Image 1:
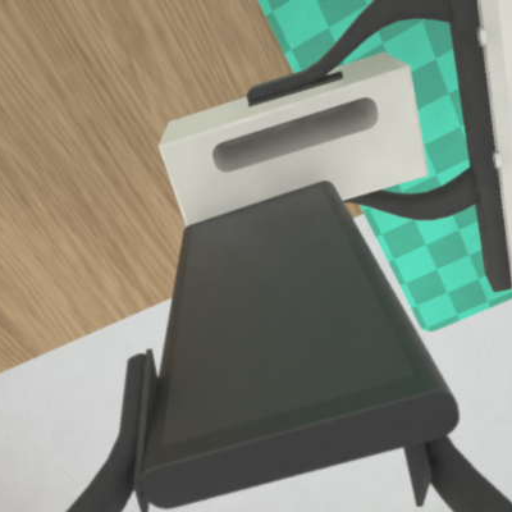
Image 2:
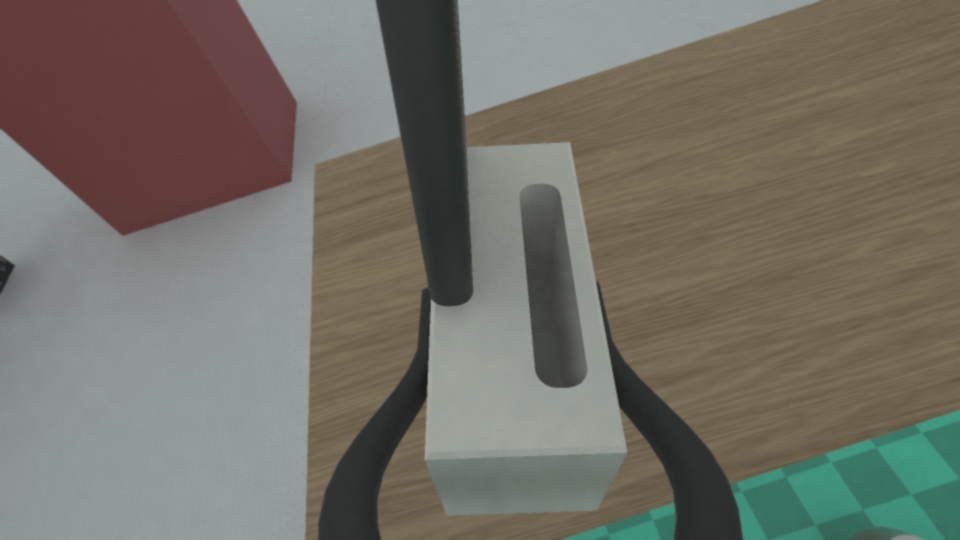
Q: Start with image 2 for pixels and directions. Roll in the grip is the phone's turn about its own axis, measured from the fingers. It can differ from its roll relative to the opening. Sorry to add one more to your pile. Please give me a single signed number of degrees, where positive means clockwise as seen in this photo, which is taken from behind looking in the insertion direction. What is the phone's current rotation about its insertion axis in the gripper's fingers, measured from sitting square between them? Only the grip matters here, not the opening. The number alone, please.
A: -15
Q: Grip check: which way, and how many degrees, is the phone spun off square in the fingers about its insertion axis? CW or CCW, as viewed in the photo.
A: CCW 15°
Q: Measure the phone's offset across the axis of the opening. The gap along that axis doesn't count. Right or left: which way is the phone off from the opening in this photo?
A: It's off to the left.
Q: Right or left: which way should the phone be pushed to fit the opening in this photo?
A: It should be pushed to the right.
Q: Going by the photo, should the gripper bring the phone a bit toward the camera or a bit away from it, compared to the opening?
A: A bit toward the camera, 15.5 mm.
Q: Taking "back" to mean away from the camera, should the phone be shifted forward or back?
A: forward
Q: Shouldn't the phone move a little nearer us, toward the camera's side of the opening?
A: Yes
